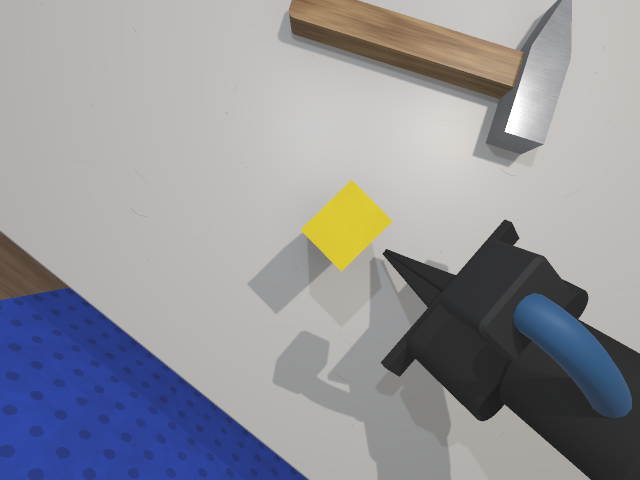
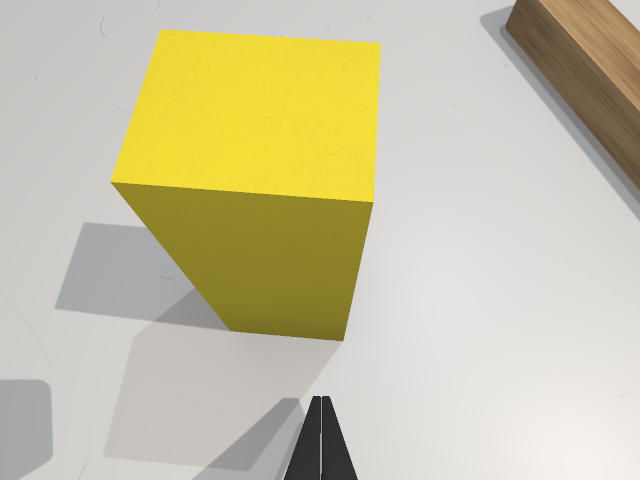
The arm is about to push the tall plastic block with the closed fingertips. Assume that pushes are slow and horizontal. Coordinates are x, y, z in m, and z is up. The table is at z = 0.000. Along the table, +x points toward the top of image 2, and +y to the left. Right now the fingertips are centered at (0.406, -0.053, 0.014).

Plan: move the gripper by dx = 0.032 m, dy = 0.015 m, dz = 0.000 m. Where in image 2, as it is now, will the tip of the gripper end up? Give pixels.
(275, 305)

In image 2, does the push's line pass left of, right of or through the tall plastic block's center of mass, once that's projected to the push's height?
Left of it

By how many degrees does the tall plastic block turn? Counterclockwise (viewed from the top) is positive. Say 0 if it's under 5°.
-10
